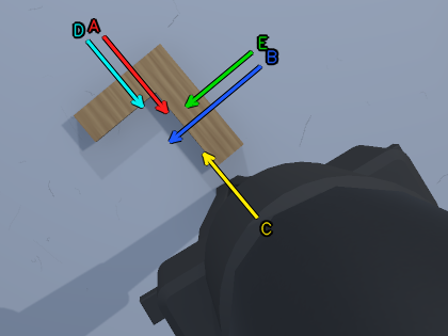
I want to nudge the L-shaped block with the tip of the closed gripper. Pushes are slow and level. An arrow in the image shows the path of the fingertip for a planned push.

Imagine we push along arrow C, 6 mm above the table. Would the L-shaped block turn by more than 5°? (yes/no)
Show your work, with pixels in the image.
The push goes from (256, 217) to (204, 154).
In the image, it goes mostly up.
The center of mass is at (160, 104).
The push's line passes through the center of mass.
Pushing up, through the center of mass, slides it with almost no turn.
Answer: no
